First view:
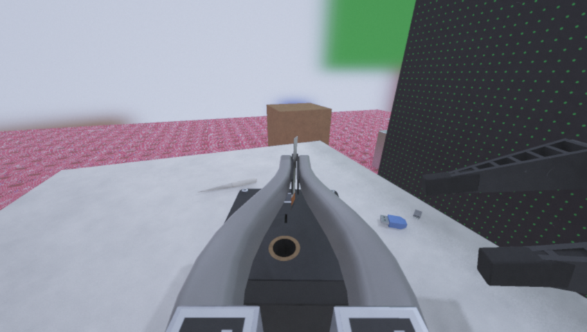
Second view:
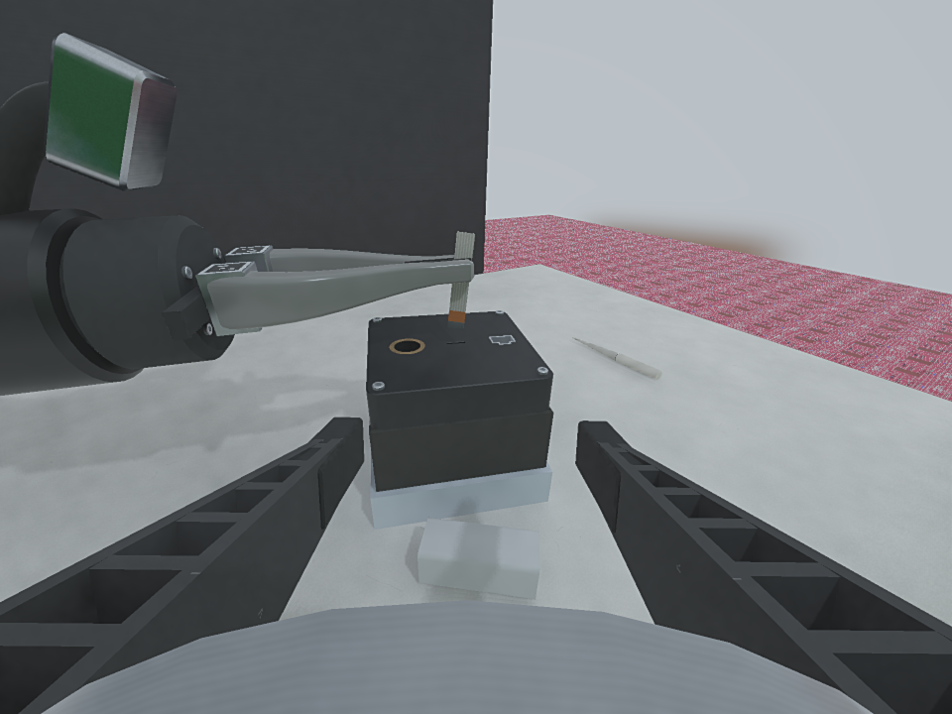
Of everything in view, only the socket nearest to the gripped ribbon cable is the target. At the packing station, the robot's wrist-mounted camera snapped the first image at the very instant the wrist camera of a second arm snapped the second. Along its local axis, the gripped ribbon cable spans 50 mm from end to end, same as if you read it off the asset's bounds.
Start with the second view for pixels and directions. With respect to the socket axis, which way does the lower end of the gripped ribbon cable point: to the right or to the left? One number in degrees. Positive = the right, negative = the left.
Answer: -6

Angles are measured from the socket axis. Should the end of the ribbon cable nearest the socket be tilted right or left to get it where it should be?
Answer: right

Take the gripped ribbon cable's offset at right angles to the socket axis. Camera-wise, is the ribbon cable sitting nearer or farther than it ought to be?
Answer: nearer

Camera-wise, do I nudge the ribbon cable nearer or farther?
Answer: farther

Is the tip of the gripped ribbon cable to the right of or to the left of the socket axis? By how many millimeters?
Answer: 0.2 mm left

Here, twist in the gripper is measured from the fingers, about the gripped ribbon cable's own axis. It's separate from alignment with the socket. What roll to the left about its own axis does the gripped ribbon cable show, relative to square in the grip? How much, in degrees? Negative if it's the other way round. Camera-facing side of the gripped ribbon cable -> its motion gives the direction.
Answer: +14

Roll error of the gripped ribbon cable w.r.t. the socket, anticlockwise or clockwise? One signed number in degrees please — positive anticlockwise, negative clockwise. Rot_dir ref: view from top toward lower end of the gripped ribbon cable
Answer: -14

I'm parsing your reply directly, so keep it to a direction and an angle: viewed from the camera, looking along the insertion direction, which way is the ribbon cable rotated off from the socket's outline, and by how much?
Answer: clockwise 14°
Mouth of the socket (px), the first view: (286, 218)
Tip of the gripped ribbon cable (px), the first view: (292, 207)
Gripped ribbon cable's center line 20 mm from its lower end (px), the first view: (293, 181)
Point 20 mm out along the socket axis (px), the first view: (285, 195)
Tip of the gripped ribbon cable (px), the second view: (455, 328)
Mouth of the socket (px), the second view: (455, 342)
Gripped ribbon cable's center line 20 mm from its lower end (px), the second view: (459, 292)
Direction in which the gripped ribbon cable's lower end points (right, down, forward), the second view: [-0.12, 0.88, 0.47]
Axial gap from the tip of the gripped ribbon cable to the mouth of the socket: 10.5 mm
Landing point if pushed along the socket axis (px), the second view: (455, 346)
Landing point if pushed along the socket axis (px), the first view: (292, 219)

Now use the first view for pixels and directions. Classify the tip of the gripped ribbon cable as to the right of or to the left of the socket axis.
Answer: Right

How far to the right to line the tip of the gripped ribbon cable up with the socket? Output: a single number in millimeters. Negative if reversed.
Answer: -4.7
